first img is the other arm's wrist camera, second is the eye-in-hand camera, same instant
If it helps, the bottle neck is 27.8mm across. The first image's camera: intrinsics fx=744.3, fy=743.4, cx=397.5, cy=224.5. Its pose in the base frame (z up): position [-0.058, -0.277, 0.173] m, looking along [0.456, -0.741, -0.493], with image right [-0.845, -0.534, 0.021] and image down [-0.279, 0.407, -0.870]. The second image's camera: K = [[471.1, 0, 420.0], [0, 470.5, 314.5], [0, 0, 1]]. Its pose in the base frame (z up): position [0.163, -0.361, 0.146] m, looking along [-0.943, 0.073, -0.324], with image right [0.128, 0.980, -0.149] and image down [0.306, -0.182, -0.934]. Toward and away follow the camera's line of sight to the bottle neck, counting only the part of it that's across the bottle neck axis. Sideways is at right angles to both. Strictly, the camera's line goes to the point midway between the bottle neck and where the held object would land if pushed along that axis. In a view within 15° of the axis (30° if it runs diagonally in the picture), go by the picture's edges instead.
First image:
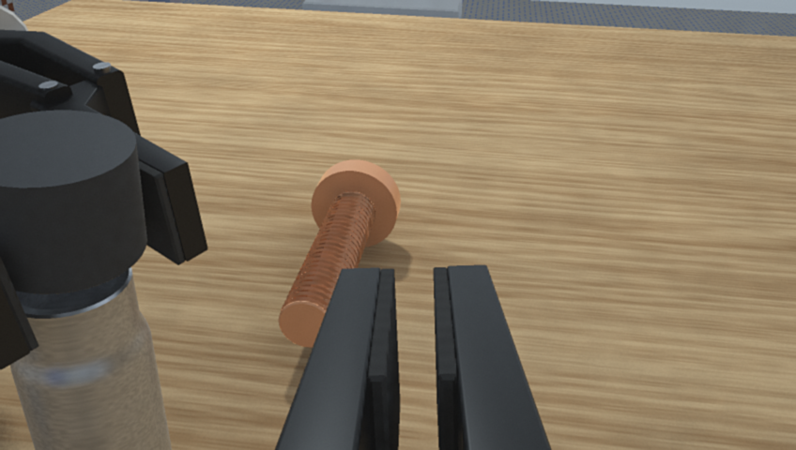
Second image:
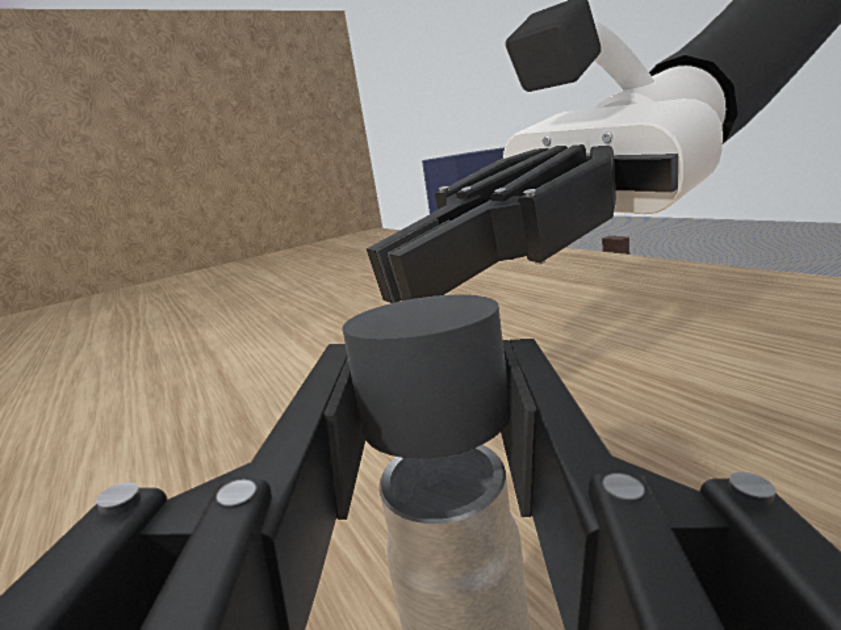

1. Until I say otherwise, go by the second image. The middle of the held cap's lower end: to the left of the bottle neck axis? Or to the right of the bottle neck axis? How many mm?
Right, 0.8 mm
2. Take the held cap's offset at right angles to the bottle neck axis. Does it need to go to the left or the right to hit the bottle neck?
left
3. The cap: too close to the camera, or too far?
Too far
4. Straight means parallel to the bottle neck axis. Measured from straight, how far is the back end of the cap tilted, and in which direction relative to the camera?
5°, away from the camera
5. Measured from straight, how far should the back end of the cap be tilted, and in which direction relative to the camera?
5°, toward the camera
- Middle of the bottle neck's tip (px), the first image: (66, 279)
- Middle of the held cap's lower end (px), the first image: (66, 247)
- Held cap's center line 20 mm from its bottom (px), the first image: (51, 164)
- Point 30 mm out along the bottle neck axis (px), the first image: (37, 156)
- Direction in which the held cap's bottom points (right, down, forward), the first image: [-0.09, 0.84, 0.54]
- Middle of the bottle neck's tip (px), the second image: (441, 473)
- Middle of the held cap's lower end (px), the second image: (436, 418)
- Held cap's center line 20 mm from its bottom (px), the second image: (422, 332)
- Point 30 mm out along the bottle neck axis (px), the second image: (420, 348)
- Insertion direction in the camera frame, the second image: [0.15, 0.93, 0.32]
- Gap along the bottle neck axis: 10.7 mm
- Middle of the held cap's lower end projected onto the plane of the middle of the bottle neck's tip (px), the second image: (442, 459)
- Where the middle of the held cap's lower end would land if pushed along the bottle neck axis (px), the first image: (76, 288)
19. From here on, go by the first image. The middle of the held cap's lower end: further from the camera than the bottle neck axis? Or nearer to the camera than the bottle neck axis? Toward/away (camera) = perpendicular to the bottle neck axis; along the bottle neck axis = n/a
Nearer
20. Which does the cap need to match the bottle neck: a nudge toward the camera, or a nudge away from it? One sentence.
It needs a nudge away from the camera.
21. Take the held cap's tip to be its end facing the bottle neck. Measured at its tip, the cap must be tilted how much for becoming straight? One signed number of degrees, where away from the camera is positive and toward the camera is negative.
-5°
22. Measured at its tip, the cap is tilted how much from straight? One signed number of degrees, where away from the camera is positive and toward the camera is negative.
+5°
